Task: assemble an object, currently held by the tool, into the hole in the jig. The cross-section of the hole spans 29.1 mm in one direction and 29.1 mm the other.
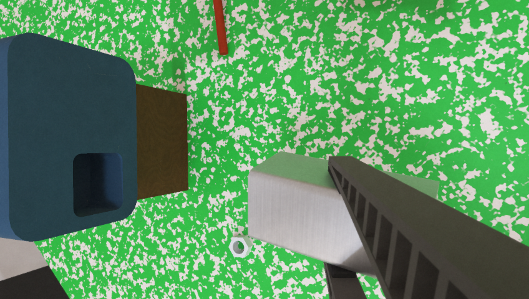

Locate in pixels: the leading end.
(266, 192)

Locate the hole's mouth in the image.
(99, 183)

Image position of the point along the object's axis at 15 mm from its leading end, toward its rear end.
(304, 202)

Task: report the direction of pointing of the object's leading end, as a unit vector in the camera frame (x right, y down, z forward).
[-0.87, -0.16, 0.46]

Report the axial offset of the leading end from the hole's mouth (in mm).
91.1

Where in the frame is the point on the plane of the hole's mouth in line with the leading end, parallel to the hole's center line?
(86, 185)

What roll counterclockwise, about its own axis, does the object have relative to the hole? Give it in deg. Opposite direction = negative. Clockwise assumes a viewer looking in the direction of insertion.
16

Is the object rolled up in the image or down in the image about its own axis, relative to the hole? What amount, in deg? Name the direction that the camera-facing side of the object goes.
16 degrees down

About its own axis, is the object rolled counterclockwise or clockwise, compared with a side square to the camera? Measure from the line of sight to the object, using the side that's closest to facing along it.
counterclockwise

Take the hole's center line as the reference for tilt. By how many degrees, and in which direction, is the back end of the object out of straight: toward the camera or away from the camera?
3°, toward the camera

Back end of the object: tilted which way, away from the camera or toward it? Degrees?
Toward the camera, 3°

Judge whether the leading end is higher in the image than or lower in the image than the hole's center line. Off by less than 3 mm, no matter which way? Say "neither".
neither

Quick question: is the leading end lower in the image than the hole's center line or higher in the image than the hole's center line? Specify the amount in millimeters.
1.4 mm lower

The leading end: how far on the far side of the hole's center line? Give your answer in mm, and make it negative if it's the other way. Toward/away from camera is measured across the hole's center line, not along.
-7.4

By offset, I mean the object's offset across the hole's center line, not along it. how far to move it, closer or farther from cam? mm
farther, 7.4 mm
